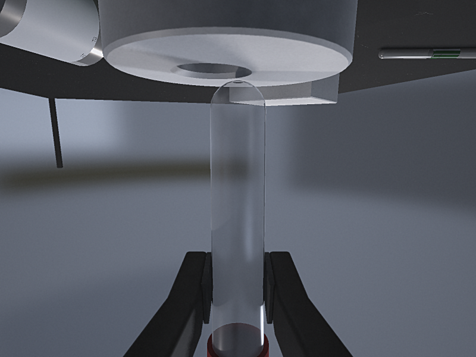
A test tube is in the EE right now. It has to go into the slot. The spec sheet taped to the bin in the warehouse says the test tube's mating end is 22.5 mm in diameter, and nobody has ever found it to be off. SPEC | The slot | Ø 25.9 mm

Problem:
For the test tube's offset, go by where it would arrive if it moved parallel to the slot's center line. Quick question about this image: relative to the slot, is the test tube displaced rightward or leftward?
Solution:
It's displaced rightward.
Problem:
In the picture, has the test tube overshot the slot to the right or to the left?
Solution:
It has overshot to the right.
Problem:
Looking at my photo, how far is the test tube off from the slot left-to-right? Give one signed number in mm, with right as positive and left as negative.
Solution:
+10 mm
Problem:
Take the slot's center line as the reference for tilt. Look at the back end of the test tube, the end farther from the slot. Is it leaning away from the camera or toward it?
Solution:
Toward it
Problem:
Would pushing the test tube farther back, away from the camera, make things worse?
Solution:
Yes
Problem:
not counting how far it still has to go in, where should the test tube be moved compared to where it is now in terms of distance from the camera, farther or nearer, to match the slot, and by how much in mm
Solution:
nearer, 7 mm
